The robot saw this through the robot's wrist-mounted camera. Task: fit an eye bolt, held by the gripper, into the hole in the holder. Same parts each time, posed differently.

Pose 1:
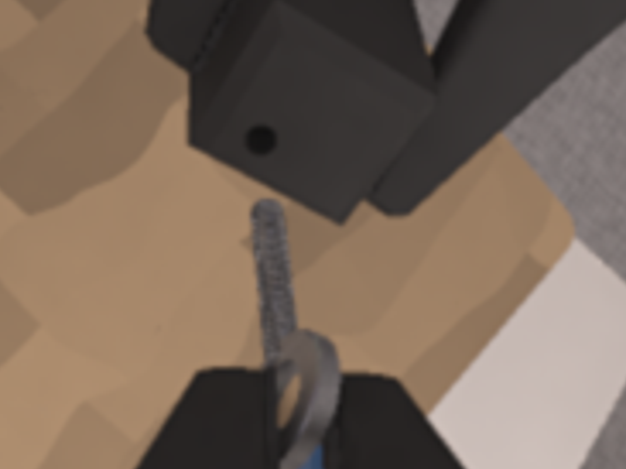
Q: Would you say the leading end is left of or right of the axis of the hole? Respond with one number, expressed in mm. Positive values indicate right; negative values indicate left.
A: 0
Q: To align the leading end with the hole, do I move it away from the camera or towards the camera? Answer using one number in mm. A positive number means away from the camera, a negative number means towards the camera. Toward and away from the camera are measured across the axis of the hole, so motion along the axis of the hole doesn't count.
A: 2
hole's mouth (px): (260, 140)
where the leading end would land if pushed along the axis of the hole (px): (262, 123)

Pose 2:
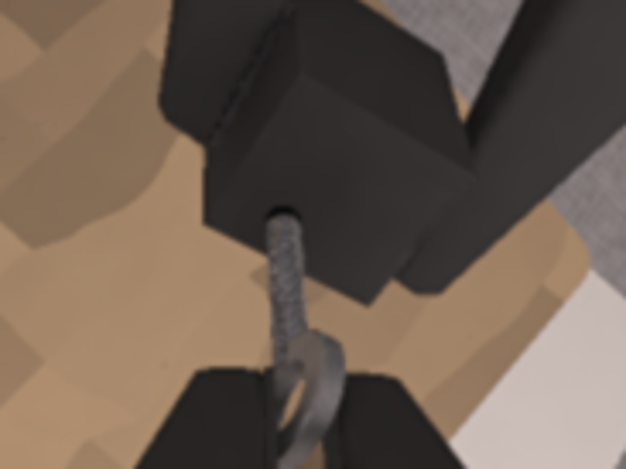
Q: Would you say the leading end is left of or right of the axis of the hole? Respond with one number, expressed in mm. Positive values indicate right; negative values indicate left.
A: 0
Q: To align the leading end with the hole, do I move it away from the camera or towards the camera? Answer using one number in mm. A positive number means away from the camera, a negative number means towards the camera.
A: 0
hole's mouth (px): (282, 221)
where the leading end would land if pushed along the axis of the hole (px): (282, 221)

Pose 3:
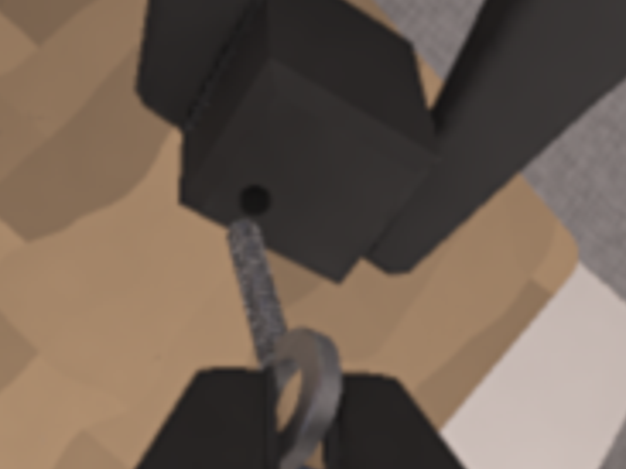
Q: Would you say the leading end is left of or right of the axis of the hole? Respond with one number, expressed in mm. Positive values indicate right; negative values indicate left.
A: -2
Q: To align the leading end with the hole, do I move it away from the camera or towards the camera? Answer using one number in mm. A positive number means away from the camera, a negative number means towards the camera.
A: 1
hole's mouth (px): (254, 200)
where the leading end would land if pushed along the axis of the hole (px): (242, 191)

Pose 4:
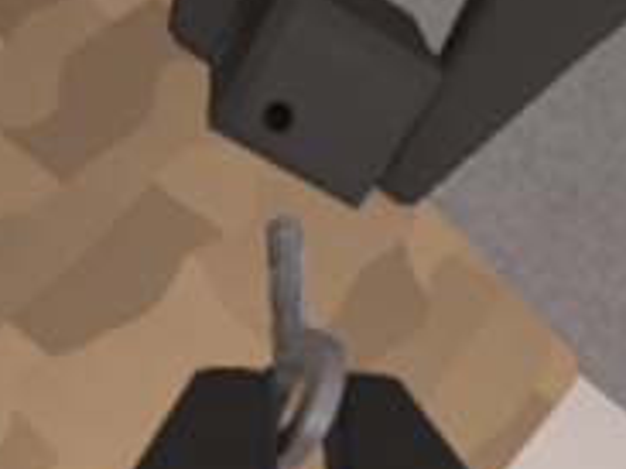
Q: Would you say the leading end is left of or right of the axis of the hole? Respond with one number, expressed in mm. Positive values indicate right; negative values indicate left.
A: -1
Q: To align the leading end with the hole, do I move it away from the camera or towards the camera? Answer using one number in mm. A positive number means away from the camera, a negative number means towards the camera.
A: -3
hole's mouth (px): (278, 117)
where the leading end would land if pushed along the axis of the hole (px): (273, 142)

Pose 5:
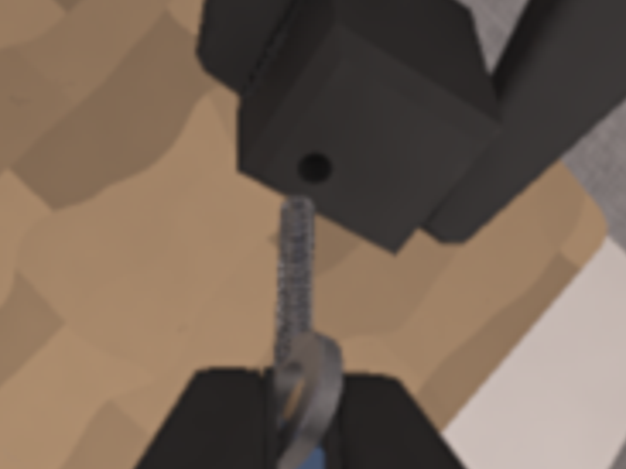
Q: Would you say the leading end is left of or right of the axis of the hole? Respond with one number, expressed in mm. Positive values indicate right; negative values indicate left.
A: -2
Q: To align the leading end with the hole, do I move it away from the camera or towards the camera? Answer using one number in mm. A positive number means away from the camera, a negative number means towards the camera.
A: 2
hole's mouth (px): (315, 168)
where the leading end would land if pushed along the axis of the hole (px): (294, 157)

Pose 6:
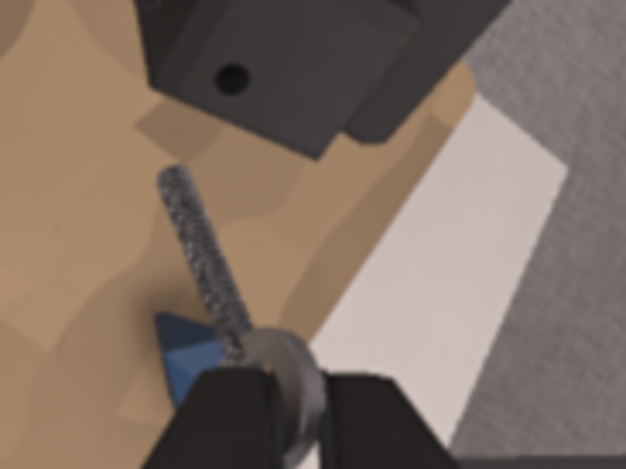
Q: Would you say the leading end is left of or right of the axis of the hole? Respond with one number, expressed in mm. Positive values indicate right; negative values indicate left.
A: -9
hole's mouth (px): (232, 79)
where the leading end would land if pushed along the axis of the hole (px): (157, 93)

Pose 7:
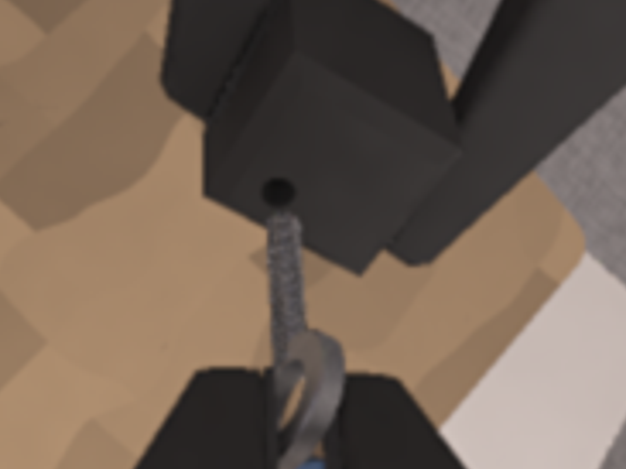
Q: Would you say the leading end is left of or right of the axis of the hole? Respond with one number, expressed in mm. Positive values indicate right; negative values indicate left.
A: 0
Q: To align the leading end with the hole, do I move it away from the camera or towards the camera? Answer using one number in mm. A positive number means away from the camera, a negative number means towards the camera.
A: 2
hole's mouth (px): (278, 192)
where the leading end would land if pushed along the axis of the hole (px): (280, 177)

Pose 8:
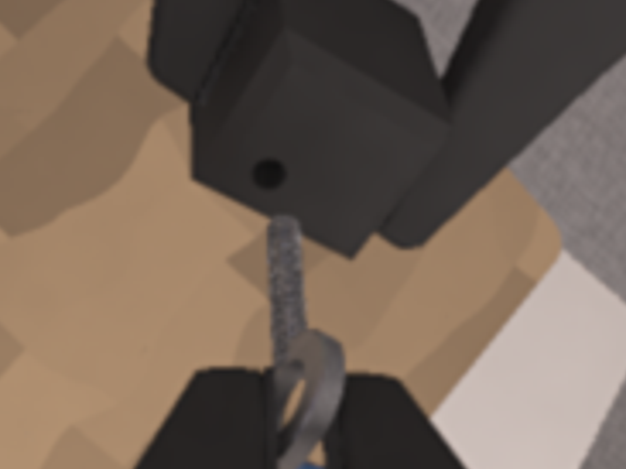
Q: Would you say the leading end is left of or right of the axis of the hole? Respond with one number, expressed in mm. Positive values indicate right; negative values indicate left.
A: 1
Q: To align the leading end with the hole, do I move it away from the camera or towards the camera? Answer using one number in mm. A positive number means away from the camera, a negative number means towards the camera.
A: -1
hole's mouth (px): (268, 174)
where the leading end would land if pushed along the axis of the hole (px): (278, 181)
